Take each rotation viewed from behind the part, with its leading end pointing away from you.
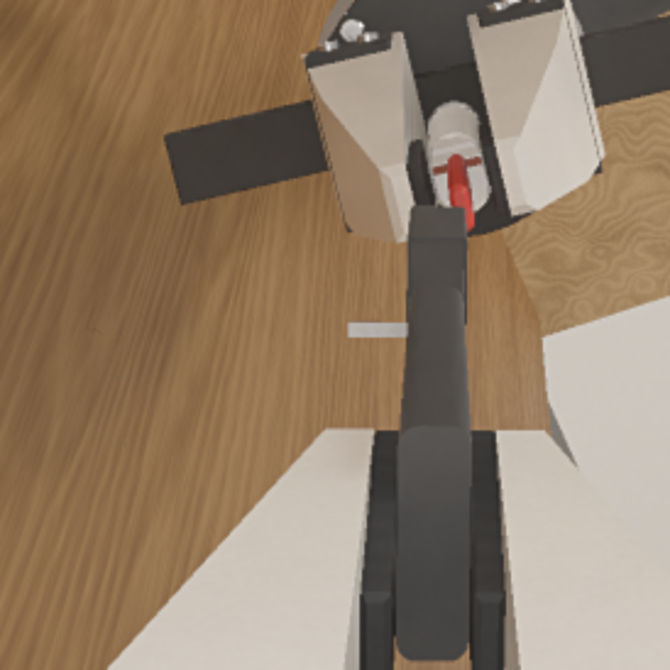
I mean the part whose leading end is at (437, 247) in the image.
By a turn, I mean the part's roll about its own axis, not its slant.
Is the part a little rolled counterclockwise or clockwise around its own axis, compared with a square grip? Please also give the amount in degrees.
0°
